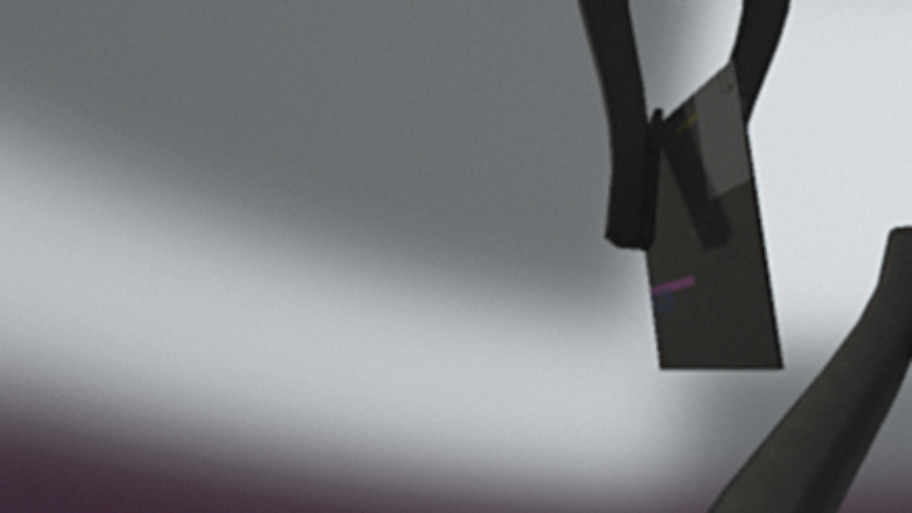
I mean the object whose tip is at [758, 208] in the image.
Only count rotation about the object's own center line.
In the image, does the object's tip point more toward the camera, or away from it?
toward
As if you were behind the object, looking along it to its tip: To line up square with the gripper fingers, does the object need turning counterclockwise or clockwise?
counterclockwise
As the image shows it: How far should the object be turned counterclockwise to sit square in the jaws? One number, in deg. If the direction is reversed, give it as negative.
-16
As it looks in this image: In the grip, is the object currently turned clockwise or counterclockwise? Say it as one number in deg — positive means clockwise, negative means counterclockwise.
-16
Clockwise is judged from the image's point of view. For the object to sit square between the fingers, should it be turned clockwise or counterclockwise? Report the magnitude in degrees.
16° clockwise
